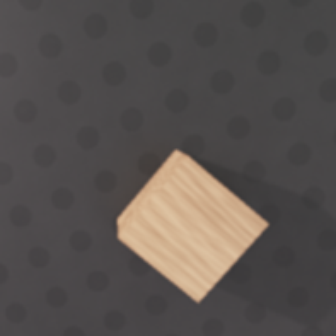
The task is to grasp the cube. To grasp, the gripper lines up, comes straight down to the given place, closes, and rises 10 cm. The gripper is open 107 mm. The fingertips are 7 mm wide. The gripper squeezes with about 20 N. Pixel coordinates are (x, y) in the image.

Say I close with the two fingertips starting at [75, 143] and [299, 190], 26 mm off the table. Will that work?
No.
